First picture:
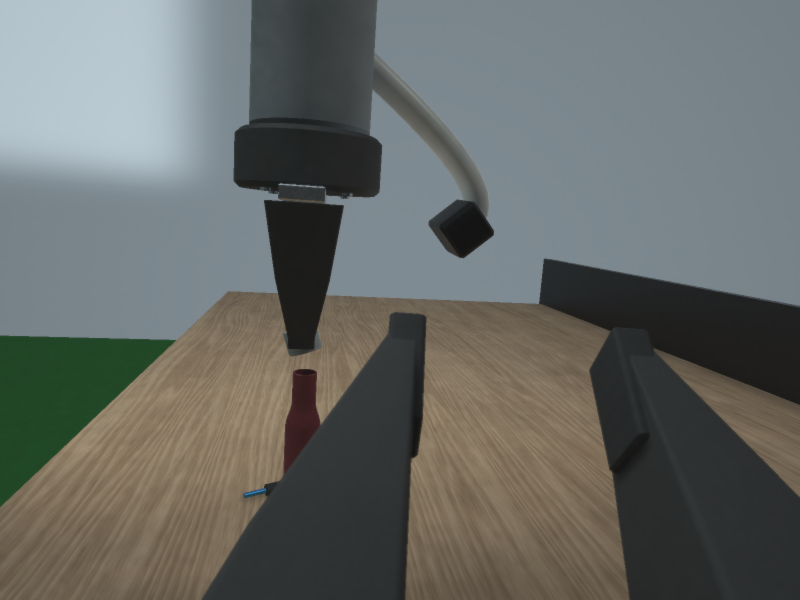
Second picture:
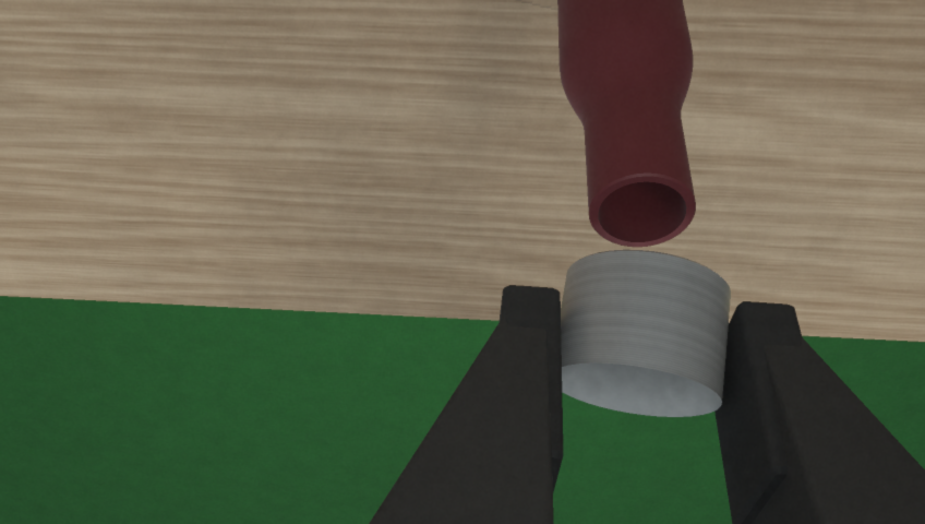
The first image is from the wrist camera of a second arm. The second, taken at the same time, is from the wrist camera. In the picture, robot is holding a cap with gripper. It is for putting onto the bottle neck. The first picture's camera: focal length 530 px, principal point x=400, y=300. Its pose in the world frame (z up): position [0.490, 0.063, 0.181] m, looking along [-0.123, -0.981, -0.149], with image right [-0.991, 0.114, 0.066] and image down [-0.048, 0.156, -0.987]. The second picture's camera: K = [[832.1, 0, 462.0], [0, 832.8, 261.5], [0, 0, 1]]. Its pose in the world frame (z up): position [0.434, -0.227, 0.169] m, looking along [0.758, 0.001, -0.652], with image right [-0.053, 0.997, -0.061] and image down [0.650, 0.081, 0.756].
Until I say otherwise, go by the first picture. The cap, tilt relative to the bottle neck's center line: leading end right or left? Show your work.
Leading end at x=305, y=351
10 mm back along its center line: x=300, y=333
If it were straight, that would be at x=306, y=332
The difference has a component of 5.9 px left
At about 1.98 px/mm, that's 5.9 / 1.98 = 3.0 mm
Its rear end leans asin(3.0 / 10) = 17° that way, so its leading end points right
So: Right
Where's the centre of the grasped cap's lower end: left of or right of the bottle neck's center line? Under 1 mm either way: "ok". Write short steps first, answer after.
Leading end at x=305, y=351, bottle neck at x=305, y=372
Gap along the axis ≈ 10.8 mm
Pushed straight on, it lands at x=305, y=371
Its miss has a component of 0.0 px right
Scale that way ≈ 1.96 px/mm
Offset = 0.0 / 1.96 = 0.0 mm
So: ok
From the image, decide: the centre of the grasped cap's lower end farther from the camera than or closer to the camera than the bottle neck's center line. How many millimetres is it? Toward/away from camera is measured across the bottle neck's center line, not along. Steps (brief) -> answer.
The first picture: leading end at x=305, y=351, bottle neck at x=305, y=372
The second picture: leading end at x=646, y=284, bottle neck at x=641, y=213
Let g be the gap along the axis, d the offset away from the first picture's camera, and s the offset to the right in the first picture
s ≈ 0.0 mm
In the first picture it looks 10.4 mm out along the axis: 0.96 g + 0.29 d = 10.4
In the second picture it looks -0.3 mm across the axis (right is positive): -0.97 d + 0.24 s = -0.3
Solving: g = 10.7 mm, d = 0.3 mm
So: 0.3 mm farther
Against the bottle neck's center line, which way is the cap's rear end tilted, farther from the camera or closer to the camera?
Farther
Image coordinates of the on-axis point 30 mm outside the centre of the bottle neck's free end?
x=307, y=315
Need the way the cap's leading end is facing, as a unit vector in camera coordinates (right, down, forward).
[0.26, 0.97, 0.05]
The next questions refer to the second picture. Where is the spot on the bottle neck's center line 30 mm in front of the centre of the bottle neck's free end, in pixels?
x=667, y=442
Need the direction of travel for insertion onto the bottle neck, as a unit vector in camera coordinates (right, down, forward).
[0.06, -0.76, 0.65]
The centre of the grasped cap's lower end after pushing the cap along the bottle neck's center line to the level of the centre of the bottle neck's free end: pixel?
x=639, y=213
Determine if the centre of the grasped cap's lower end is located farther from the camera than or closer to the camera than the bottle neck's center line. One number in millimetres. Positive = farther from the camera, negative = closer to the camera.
-0.1
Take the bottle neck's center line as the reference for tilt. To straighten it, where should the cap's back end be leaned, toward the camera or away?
It should be leaned toward the camera.
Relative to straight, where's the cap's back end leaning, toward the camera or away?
It's leaning away from the camera.
